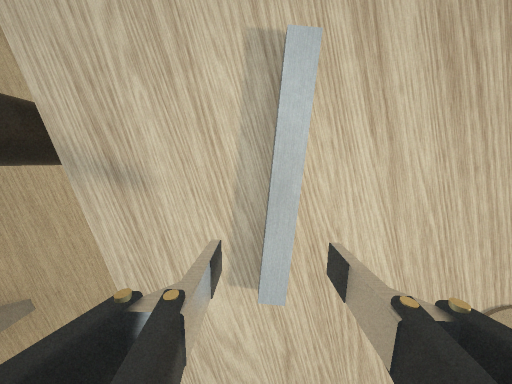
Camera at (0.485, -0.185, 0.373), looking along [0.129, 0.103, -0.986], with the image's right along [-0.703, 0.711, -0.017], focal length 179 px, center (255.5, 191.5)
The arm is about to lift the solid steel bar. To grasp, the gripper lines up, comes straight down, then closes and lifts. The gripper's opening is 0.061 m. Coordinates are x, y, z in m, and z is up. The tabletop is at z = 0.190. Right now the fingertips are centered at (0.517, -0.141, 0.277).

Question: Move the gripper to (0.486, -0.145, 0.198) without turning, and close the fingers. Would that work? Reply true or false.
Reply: true
